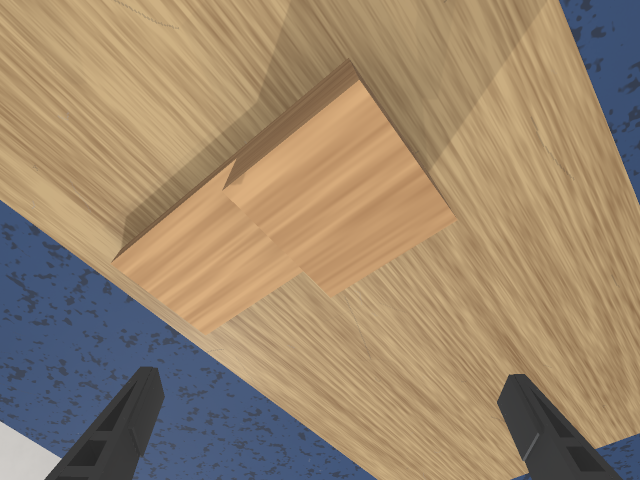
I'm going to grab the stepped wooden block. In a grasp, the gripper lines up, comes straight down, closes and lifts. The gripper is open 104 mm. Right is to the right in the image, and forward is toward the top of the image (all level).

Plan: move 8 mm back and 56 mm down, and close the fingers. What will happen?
The fingers miss it, and close on air.

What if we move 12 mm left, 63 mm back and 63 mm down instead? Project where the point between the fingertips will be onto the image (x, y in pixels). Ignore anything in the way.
(303, 362)

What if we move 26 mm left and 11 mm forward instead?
(244, 361)

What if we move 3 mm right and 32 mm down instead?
(338, 313)

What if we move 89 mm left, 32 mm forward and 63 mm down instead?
(103, 199)

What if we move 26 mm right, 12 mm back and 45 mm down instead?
(391, 313)

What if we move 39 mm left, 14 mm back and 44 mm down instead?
(234, 318)

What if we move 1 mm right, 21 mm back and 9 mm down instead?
(334, 402)
